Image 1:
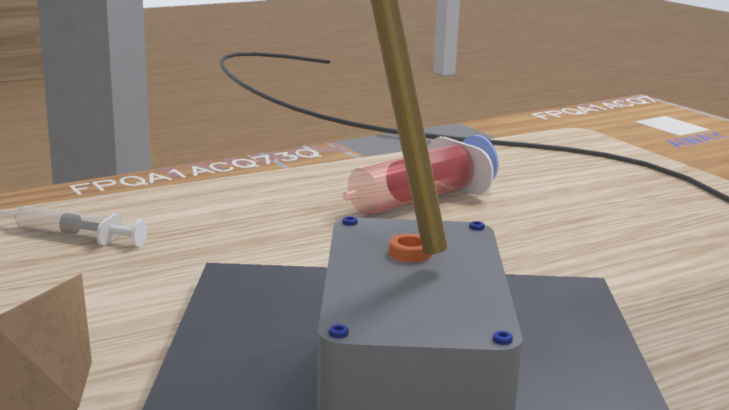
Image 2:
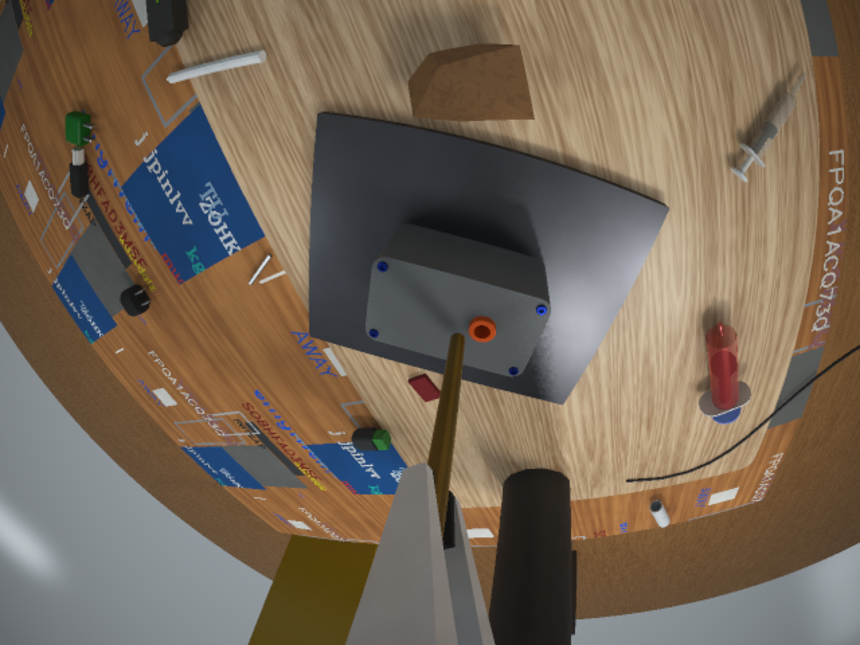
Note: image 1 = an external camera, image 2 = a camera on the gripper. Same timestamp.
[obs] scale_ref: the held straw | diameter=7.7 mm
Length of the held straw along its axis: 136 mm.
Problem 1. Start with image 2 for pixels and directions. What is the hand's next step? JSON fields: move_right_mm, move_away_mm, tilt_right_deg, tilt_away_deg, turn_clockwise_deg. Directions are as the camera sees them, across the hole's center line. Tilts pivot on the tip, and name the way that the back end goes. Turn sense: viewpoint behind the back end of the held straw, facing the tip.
{"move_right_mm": 11.5, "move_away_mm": -5.8, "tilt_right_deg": -2, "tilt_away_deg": 14, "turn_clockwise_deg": 0}

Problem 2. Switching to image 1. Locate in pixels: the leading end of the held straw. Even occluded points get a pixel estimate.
[435, 249]

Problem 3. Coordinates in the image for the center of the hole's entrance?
[410, 241]

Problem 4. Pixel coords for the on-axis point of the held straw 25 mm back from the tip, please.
[419, 172]

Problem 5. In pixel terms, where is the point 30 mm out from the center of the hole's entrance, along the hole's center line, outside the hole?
[415, 150]

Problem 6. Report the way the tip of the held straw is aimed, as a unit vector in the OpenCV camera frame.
[0.21, 0.92, 0.32]

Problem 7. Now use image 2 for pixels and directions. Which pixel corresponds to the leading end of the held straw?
[457, 339]

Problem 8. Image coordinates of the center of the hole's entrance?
[482, 332]

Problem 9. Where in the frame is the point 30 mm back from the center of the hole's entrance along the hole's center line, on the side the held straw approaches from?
[476, 372]

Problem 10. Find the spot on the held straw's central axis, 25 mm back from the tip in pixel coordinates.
[454, 363]

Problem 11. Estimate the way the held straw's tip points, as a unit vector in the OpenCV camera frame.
[0.12, -0.39, 0.91]

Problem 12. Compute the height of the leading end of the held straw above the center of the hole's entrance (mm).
2.2

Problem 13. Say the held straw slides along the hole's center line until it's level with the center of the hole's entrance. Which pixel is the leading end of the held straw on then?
[458, 337]

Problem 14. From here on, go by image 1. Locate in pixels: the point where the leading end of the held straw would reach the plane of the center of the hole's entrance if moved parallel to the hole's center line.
[434, 255]
